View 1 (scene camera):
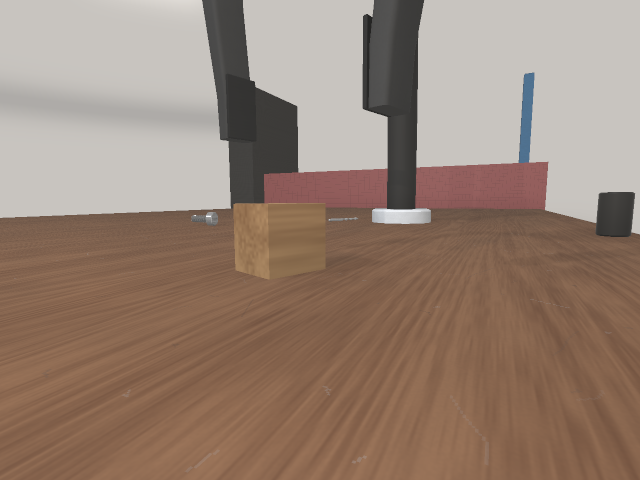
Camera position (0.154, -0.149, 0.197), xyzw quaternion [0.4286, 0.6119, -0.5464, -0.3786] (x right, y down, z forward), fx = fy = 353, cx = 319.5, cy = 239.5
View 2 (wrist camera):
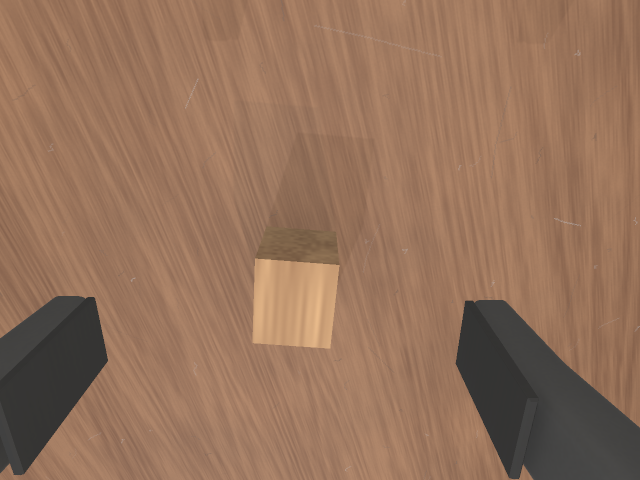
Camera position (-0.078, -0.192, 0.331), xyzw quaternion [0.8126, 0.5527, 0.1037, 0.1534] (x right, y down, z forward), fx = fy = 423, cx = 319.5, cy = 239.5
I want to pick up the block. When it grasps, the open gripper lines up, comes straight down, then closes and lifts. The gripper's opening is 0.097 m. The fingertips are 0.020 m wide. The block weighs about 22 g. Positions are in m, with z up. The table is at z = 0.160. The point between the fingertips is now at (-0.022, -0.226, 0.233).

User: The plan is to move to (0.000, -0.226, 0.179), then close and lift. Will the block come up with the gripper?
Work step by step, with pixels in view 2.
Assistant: Open fingertips: (195, 298) and (432, 300)
Their height above the table: 0.019 m
Way in: clear.
The fingers overlap it by 0.015 m from their tips.
Width at the pads: 0.030 m
Once gripped, the pads press on it head-on.
Weight: about 22 g
Center of mass: (296, 284), 0.006 m horizontally from the middle of where it's gripped
The pads can hold that.
Answer: Yes
